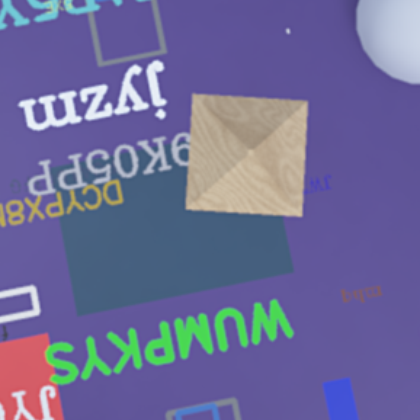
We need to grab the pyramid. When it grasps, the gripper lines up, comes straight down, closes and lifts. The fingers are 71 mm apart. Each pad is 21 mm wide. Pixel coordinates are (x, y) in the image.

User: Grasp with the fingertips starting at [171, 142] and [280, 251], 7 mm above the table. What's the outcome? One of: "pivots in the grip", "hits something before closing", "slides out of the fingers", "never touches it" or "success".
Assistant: slides out of the fingers
